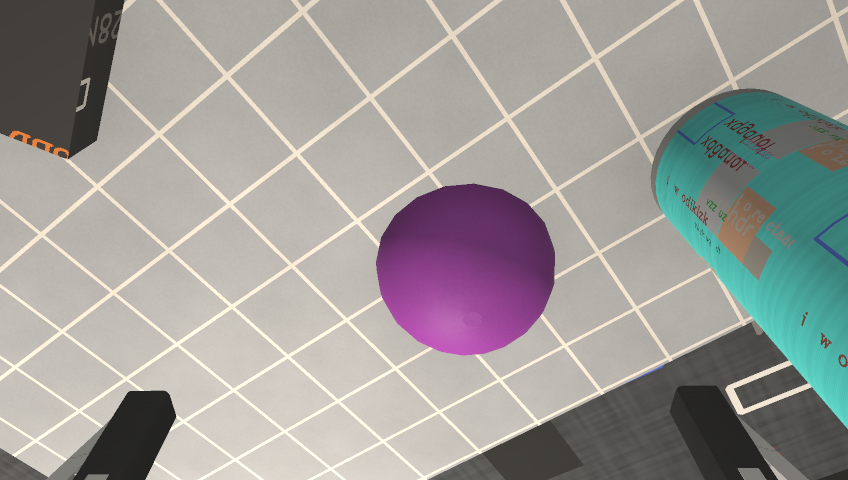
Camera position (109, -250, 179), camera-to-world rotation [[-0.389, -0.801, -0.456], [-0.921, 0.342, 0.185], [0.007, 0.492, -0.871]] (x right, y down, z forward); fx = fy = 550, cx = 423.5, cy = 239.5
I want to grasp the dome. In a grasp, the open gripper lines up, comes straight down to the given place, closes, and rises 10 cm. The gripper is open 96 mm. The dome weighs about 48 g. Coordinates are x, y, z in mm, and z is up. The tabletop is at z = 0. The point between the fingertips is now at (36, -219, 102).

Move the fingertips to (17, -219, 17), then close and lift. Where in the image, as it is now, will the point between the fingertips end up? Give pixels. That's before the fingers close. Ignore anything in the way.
(442, 253)

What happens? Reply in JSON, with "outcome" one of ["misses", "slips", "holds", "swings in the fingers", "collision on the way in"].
{"outcome": "slips"}
